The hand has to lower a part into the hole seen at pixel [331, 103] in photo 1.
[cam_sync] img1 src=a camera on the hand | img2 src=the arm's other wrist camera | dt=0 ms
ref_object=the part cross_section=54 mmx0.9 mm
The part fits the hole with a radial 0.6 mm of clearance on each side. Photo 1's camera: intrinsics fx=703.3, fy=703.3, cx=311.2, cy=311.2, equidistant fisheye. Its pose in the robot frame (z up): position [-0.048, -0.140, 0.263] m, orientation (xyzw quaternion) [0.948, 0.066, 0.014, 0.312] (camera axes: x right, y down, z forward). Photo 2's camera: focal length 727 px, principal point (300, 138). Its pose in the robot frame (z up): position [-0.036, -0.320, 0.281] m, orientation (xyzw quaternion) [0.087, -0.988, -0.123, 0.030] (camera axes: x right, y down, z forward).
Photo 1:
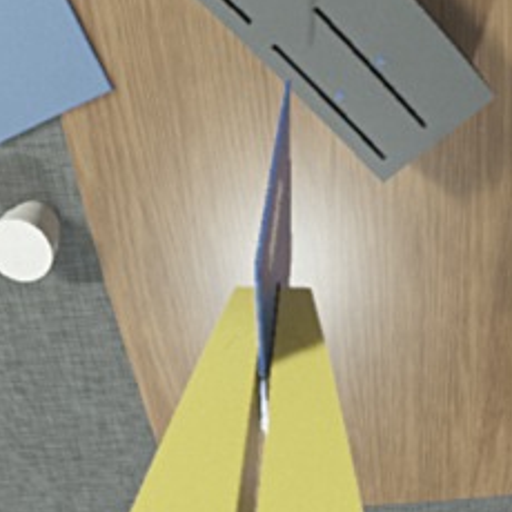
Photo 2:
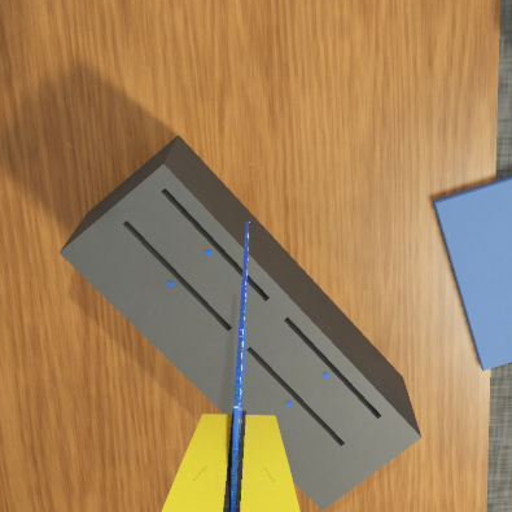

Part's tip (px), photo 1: (289, 174)
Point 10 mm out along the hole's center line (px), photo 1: (331, 113)
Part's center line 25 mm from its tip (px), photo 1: (284, 220)
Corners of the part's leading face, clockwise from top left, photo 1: (286, 83), (290, 83), (292, 254), (289, 254)
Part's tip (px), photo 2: (244, 310)
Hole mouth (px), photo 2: (216, 246)
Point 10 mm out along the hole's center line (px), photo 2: (214, 257)
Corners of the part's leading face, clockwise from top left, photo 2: (245, 226), (249, 226), (243, 390), (240, 390)
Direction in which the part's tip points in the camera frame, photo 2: [-0.05, -0.24, 0.97]
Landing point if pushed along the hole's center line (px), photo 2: (249, 241)
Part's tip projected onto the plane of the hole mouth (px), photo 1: (296, 109)
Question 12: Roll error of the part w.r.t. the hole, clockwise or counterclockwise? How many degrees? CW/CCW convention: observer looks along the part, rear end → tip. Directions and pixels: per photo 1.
43° clockwise
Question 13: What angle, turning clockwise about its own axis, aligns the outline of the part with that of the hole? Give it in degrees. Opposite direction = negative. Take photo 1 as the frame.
-43
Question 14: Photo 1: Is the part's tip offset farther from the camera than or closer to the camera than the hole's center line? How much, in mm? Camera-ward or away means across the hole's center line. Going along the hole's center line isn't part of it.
2.4 mm farther
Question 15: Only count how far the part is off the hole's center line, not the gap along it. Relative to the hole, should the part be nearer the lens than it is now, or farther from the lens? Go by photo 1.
Nearer
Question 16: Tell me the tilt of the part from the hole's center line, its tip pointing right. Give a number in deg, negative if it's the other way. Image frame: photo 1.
1
